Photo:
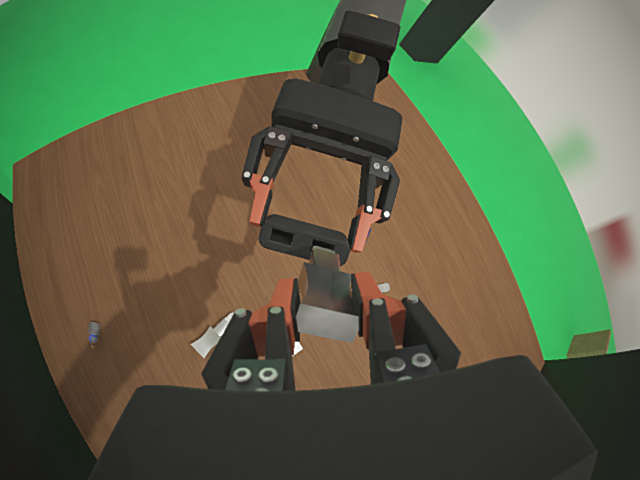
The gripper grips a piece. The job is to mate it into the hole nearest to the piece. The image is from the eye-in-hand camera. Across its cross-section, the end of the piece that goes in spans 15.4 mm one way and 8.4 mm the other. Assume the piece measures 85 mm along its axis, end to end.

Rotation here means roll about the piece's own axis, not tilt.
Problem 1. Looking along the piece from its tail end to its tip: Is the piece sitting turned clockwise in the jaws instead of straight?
Yes
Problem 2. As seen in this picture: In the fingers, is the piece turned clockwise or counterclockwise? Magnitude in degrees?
21° clockwise
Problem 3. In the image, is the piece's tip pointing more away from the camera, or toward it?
Away
